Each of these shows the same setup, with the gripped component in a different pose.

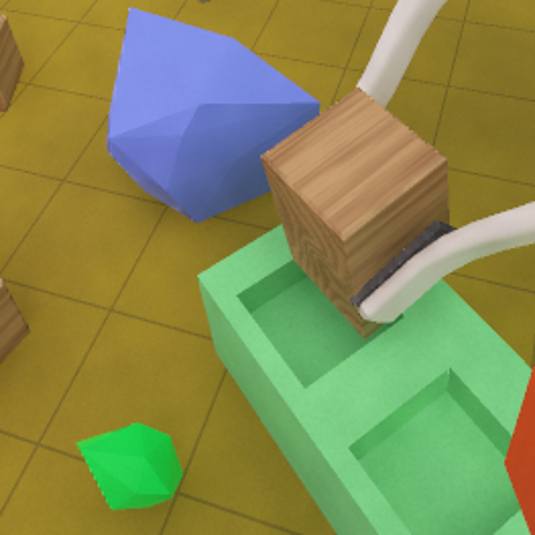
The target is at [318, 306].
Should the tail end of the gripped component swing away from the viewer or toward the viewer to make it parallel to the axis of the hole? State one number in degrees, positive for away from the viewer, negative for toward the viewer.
4
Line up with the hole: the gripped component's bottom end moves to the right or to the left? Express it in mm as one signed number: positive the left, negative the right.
13
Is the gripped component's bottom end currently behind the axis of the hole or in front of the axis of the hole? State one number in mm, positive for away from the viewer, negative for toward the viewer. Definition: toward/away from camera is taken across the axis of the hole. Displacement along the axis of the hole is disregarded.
8
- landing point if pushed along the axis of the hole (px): [370, 276]

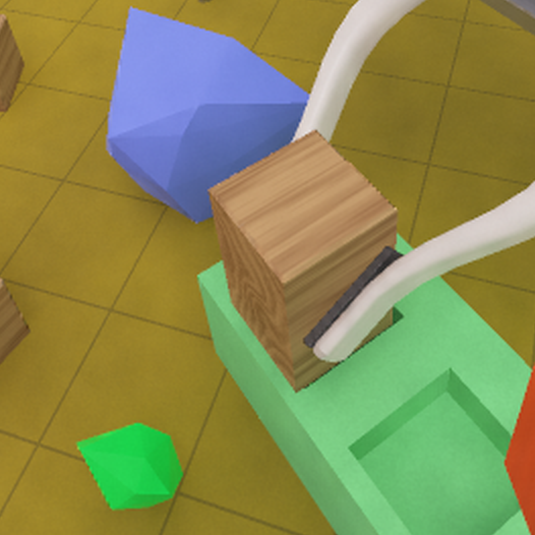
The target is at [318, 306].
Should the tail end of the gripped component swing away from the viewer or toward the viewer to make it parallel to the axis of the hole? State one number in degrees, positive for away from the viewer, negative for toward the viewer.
0
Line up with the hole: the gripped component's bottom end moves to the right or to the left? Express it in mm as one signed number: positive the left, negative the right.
-2
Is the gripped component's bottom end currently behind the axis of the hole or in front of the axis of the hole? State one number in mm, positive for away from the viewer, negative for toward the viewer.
-4
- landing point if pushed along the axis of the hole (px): [310, 319]

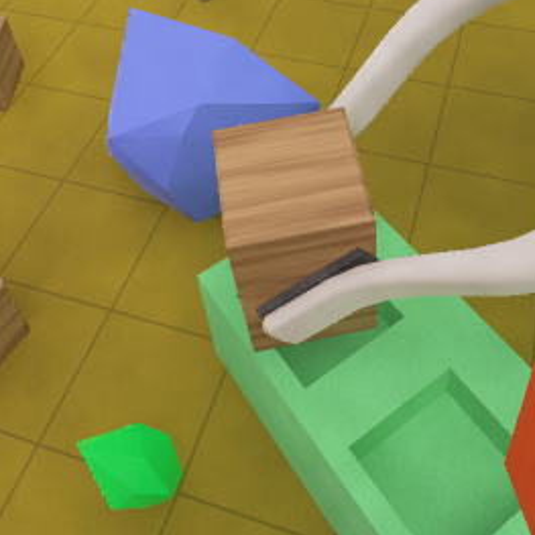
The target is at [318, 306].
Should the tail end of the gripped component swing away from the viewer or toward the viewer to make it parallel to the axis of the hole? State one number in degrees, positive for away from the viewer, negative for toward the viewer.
4
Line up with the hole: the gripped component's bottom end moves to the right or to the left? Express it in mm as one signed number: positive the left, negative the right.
-3
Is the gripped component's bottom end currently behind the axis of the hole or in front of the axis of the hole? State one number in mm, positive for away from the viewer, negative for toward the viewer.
-2
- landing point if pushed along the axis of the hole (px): [307, 313]

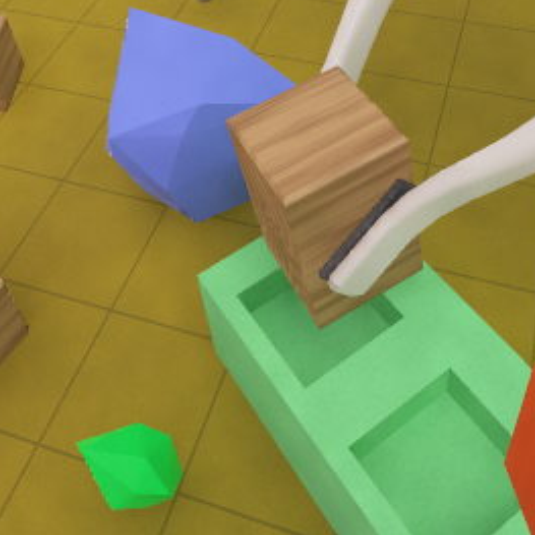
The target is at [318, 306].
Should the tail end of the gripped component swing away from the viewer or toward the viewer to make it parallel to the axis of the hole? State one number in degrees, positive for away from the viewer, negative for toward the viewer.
-1
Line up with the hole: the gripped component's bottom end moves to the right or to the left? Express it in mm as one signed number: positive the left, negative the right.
6
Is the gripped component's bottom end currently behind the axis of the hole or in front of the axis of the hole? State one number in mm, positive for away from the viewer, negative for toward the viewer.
5
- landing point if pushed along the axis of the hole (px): [343, 287]

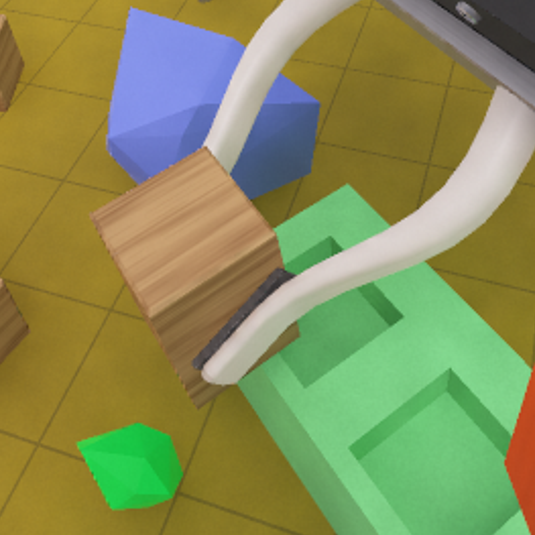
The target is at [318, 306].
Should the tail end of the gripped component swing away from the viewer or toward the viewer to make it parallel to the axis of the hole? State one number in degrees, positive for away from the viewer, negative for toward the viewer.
3
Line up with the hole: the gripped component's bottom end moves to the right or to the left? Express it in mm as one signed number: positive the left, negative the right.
-25
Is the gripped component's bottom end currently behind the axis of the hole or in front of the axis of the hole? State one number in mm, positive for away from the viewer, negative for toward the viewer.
-3
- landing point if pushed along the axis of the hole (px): [222, 335]

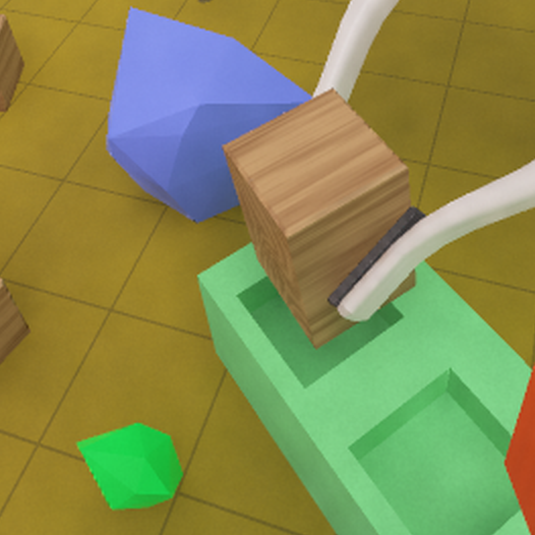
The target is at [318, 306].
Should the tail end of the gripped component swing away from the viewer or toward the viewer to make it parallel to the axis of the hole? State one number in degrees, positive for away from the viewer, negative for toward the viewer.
1
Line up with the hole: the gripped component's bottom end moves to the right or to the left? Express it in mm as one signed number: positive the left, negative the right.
4
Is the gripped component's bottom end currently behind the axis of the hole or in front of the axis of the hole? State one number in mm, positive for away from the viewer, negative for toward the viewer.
3
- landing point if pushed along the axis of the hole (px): [336, 294]

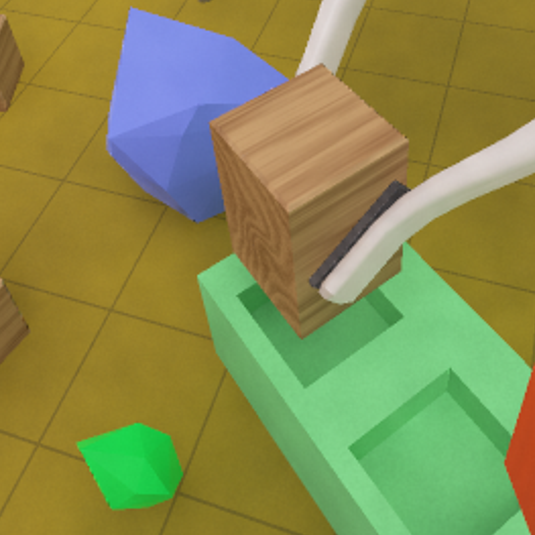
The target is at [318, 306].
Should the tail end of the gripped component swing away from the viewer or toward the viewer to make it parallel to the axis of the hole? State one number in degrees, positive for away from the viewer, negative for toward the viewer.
0
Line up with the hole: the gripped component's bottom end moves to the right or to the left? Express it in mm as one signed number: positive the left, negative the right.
0
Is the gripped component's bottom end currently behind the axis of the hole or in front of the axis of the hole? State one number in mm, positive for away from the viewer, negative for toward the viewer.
0
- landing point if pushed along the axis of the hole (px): [318, 306]

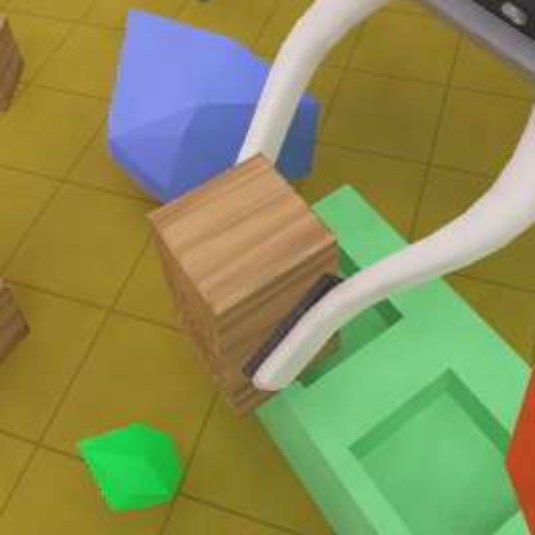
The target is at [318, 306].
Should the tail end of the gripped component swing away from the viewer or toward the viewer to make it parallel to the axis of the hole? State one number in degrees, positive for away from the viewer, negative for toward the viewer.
0
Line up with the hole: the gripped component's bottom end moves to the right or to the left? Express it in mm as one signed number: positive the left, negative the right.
-16
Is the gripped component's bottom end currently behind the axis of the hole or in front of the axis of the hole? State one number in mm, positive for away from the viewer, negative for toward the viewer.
-7
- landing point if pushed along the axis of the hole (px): [258, 342]
